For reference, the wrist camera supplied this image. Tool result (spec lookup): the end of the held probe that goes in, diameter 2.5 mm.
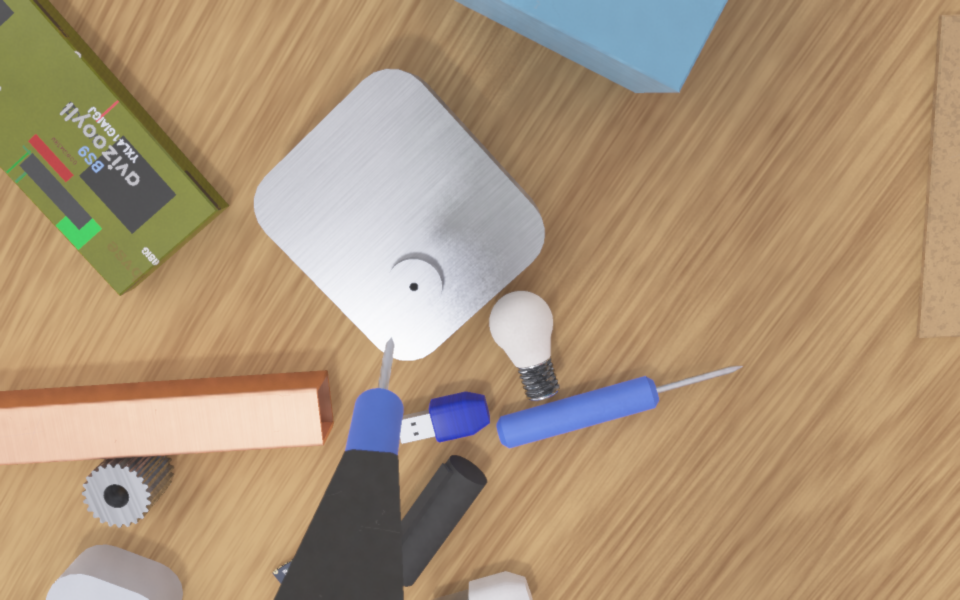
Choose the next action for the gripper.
Tilt the held probe's back end 15° up in the image, pivoting on its tip. Move the held probe 0.2 cm right and 0.5 cm up in the image. Then guide it straight in.

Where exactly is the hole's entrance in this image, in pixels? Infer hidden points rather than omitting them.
(413, 286)

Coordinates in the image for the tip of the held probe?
(391, 337)

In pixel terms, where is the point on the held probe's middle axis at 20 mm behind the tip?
(384, 380)

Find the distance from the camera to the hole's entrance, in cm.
26.5 cm

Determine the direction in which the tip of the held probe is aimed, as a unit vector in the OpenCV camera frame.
[0.00, -0.48, 0.88]

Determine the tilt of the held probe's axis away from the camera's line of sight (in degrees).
31

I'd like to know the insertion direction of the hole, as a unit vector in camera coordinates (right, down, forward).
[0.02, -0.23, 0.97]

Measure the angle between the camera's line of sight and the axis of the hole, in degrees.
13

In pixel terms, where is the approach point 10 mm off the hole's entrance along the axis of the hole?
(410, 294)

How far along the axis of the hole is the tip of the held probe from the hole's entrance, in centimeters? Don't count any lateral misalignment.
Unclear when looking along the axis: probably 3.1 to 5.9 cm. A side view would help.

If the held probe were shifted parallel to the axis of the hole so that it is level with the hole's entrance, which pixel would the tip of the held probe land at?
(406, 302)

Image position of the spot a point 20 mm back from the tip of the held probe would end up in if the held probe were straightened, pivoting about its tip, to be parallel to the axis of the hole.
(381, 360)
